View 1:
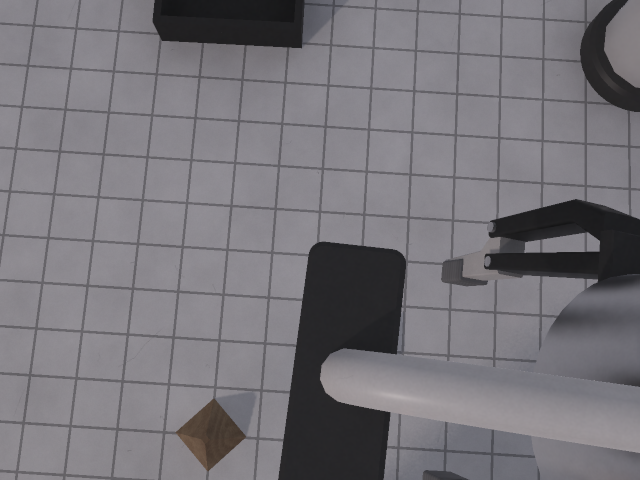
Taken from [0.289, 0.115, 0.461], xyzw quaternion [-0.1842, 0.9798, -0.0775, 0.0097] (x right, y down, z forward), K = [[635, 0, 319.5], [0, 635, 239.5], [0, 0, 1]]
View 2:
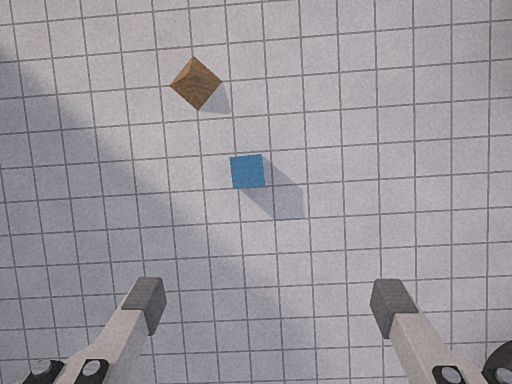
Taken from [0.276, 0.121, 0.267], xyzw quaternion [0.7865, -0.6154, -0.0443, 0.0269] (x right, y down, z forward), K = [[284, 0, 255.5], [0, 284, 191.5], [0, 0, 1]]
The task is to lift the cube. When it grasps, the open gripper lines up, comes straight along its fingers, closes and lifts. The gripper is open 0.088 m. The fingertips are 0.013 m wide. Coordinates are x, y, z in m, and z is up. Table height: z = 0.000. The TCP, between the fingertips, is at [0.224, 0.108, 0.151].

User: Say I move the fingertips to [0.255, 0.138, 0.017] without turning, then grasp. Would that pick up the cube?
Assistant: Yes.

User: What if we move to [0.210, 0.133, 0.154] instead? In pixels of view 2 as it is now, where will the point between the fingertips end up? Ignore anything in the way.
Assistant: [200, 311]

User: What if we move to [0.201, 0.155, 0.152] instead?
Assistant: [148, 314]

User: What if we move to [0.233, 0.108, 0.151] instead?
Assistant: [272, 271]

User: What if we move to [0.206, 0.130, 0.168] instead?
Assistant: [197, 343]

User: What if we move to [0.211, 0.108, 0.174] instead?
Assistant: [257, 355]

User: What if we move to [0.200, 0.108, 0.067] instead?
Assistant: [258, 271]

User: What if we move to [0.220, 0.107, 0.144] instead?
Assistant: [266, 292]

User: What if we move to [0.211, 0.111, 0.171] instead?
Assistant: [249, 347]
